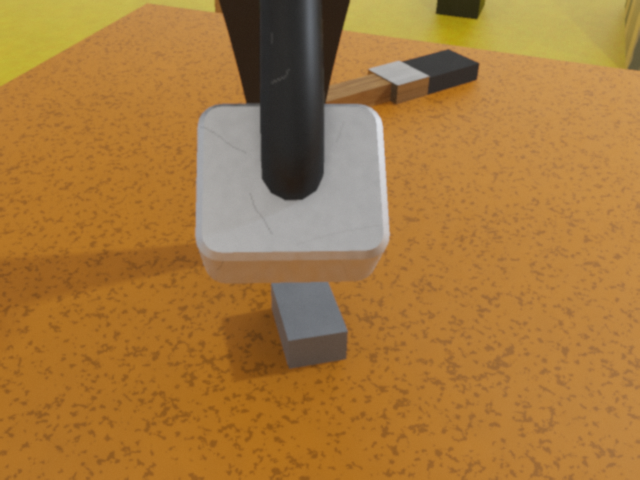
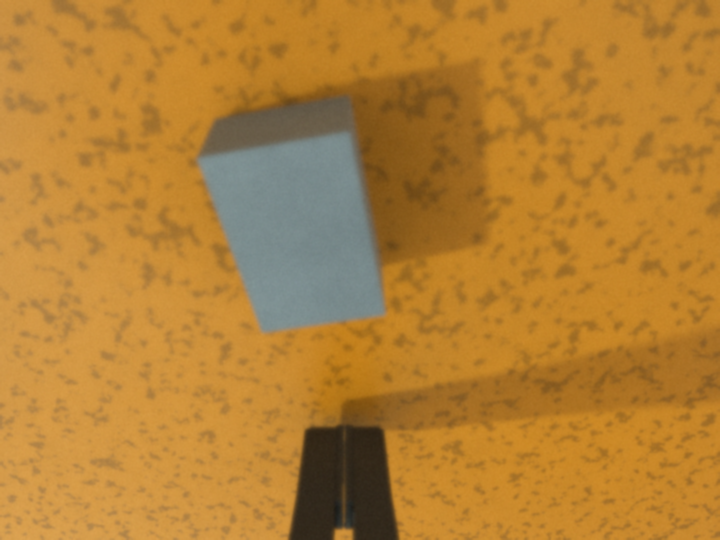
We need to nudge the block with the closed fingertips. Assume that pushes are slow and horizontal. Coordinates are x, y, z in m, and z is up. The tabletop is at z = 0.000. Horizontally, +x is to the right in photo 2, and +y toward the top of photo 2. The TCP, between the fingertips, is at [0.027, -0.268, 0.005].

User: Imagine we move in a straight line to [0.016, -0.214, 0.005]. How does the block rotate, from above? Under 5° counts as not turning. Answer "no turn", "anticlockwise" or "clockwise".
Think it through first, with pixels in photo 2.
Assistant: The push goes from [344, 438] to [272, 243].
In photo 2, it goes mostly up.
The center of mass is at [303, 220]. Projected to the push's height, it's at [304, 213].
The push's line passes left of the center of mass.
Pushing up, left of the center of mass, turns it clockwise.
Answer: clockwise
